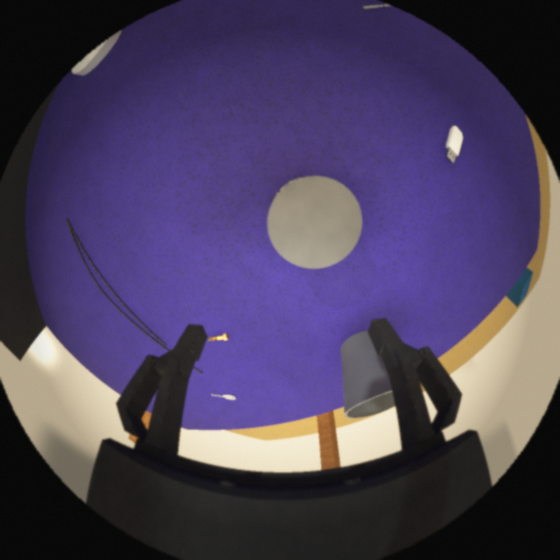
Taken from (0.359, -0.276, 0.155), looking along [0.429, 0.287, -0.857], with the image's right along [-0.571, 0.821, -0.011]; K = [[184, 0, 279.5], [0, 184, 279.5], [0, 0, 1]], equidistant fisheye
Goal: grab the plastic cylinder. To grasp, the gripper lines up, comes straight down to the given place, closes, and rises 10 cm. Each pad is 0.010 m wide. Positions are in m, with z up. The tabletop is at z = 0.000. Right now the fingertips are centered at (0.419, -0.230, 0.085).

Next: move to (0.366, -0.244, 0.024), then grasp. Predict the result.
It's held firmly, and lifts cleanly.
